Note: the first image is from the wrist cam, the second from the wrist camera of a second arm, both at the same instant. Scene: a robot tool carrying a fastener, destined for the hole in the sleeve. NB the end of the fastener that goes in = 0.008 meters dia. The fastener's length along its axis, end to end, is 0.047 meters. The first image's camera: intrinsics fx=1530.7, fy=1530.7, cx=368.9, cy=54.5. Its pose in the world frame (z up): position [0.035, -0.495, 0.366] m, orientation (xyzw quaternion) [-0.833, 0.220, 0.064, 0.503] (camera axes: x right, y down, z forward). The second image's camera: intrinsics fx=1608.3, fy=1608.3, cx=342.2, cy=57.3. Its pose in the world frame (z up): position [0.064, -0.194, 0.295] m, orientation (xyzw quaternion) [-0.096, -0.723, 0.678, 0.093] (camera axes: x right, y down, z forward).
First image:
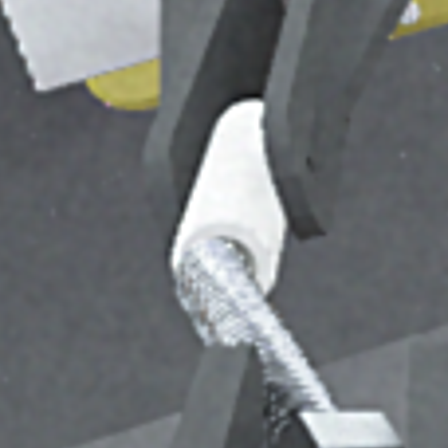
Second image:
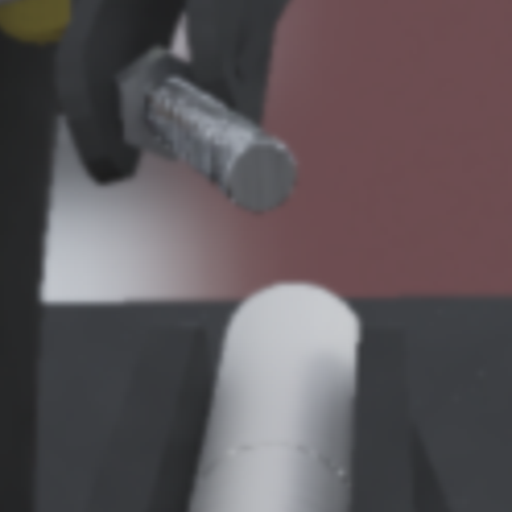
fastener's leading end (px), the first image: [208, 271]
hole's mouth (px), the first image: [224, 266]
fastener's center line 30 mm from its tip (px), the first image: [288, 411]
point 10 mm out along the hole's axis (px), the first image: [213, 306]
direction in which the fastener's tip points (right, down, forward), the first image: [-0.34, -0.30, 0.89]
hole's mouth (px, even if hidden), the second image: [295, 346]
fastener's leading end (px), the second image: [262, 176]
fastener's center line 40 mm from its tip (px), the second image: [172, 109]
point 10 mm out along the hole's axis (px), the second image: [300, 302]
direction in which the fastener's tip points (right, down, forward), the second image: [0.33, 0.14, -0.93]
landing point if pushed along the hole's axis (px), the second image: [245, 253]
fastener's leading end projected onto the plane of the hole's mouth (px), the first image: [231, 191]
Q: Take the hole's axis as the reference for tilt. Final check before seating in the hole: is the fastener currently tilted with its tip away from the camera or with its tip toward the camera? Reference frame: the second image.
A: It is tilted with its tip 10° toward the camera.
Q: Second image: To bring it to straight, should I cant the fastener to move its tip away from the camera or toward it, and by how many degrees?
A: Tip away from the camera, 10°
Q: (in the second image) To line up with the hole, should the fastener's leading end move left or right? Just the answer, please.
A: right
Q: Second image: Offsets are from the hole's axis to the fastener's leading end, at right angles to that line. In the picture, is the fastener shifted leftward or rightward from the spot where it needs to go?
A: It's shifted leftward.
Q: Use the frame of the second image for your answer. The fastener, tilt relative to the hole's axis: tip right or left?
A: right
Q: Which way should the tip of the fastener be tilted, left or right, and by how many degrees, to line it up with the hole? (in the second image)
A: Left, 19 degrees
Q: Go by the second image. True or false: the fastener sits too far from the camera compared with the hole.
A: False
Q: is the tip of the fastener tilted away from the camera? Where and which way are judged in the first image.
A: yes
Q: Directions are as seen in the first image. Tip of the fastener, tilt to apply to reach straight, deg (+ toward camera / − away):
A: 7°
